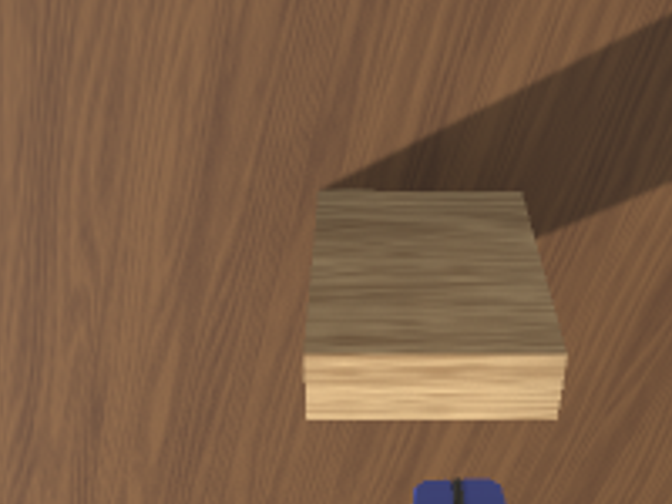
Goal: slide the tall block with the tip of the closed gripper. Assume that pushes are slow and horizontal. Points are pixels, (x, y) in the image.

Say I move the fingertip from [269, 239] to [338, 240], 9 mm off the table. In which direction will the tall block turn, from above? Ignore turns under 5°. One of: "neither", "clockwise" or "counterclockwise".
neither
